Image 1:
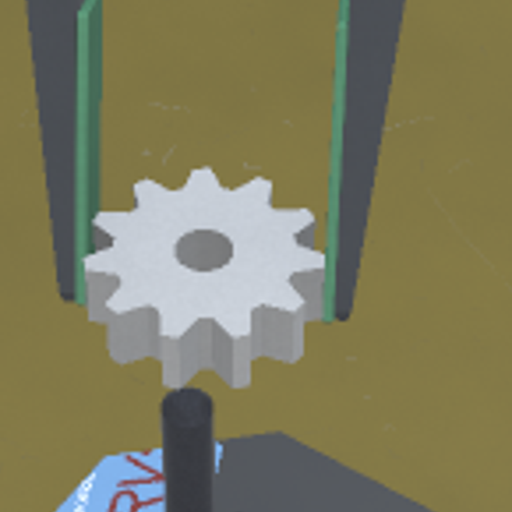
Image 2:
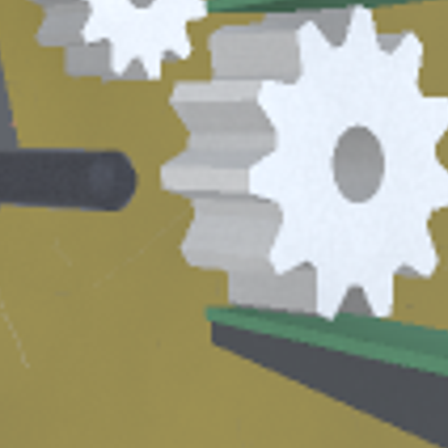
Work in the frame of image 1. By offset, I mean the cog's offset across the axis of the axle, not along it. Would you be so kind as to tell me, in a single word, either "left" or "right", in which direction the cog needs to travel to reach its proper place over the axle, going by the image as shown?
left
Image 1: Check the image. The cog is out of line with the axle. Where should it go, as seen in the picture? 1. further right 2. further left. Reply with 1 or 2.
2
